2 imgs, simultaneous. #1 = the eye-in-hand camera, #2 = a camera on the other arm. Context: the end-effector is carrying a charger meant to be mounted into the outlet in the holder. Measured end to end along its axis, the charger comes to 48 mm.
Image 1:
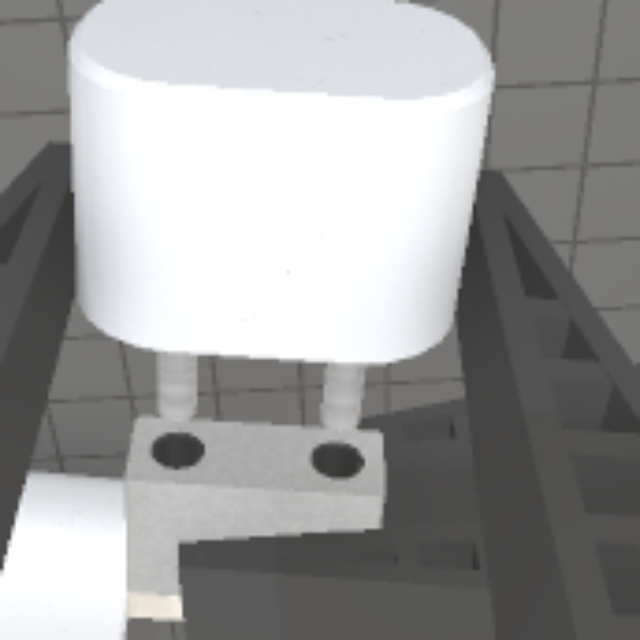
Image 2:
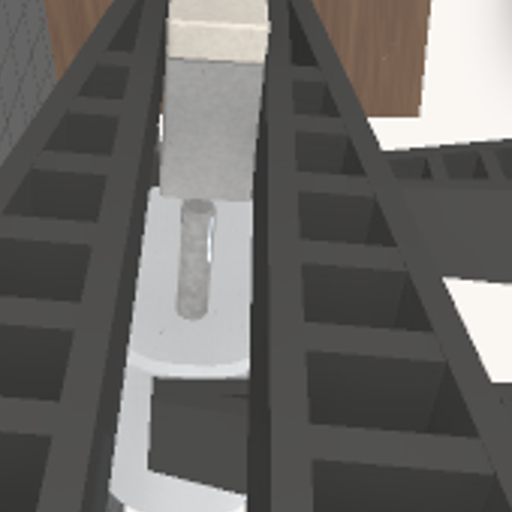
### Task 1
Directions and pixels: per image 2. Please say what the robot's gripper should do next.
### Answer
It's lined up and straight, so push it straight in.
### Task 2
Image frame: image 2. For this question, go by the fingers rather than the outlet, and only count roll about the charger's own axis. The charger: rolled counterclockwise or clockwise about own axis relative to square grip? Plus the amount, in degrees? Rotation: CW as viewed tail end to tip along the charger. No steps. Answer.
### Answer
0 deg
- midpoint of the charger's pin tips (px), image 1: (258, 417)
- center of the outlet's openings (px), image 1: (257, 455)
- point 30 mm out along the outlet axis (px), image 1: (271, 246)
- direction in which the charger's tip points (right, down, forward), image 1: [-0.06, 0.83, 0.55]
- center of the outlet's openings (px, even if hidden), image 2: (206, 129)
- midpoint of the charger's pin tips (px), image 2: (200, 162)
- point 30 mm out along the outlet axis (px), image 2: (193, 298)
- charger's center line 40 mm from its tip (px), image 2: (185, 372)
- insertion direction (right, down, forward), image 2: [0.06, -0.88, -0.47]
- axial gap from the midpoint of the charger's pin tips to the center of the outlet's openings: 5.6 mm
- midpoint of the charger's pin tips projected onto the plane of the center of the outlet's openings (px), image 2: (203, 128)
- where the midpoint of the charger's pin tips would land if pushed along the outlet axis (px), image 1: (256, 452)
